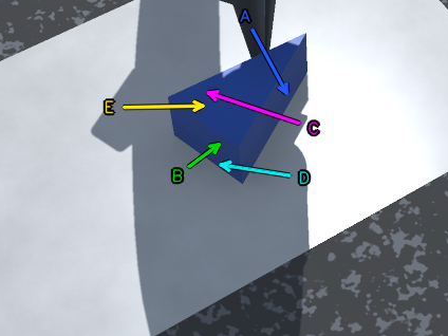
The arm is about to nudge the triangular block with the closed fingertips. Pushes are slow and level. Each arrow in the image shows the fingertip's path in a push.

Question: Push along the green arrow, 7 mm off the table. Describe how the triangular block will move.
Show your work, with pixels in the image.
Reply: The push goes from (189, 166) to (218, 144).
In the image, it goes mostly right.
The center of mass is at (240, 110). Projected to the push's height, it's at (241, 122).
The push's line passes through the center of mass.
Pushing right, through the center of mass, slides it with almost no turn.
Answer: It slides along with almost no turn.
